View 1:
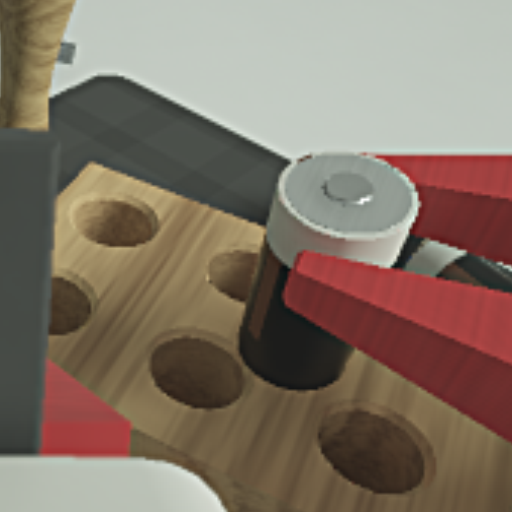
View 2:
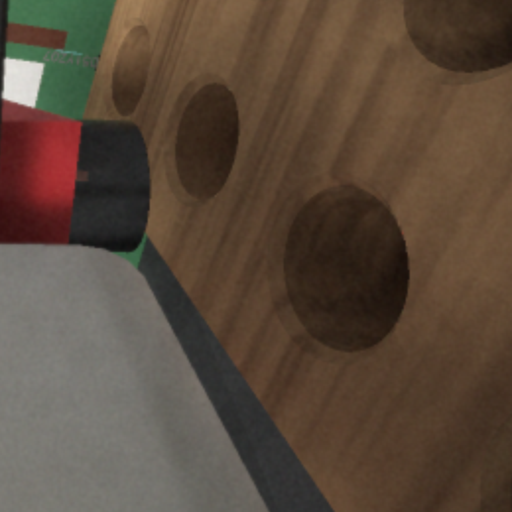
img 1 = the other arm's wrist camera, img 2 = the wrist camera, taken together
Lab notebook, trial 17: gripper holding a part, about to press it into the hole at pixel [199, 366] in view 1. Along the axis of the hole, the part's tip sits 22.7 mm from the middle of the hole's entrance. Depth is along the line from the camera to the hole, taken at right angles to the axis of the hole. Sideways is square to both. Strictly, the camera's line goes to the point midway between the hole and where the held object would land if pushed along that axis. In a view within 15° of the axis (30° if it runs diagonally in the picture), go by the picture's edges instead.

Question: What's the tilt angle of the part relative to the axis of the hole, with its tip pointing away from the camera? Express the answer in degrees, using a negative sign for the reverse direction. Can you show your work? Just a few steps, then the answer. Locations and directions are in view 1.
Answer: If it were straight, the part would be seen about 49° from end-on
It's seen about 40° from end-on
Its tail end leans 49 - 40 = 9° toward the camera, so its tip points away from the camera
So: 9
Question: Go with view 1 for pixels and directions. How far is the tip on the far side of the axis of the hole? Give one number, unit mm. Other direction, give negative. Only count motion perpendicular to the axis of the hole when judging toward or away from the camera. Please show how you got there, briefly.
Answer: View 1: tip at (291, 348), hole at (199, 366)
View 2: tip at (129, 185), hole at (197, 140)
Let g be the gap along the axis, d the offset away from view 1's camera, and s the offset to the right in view 1
s ≈ 19.2 mm
In view 1 it looks 12.2 mm out along the axis: 0.71 g + 0.7 d - 0.04 s = 12.2
In view 2 it looks 11.2 mm out along the axis: 0.86 g - 0.17 d - 0.47 s = 11.2
Solving: g = 22.6 mm, d = -4.4 mm
So: -4.4
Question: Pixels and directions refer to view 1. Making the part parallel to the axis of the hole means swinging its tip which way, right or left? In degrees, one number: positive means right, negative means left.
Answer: -5
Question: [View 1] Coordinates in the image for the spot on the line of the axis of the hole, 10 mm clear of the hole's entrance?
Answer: (208, 342)
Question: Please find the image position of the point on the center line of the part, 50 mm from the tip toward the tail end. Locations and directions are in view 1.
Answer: (347, 191)
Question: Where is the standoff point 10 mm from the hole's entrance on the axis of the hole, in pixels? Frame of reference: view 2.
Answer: (156, 134)
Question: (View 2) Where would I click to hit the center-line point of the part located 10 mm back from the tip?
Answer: (78, 185)
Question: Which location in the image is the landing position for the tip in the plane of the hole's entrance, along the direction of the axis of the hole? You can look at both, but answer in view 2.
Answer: (233, 198)
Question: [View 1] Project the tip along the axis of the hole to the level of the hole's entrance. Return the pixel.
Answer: (262, 406)
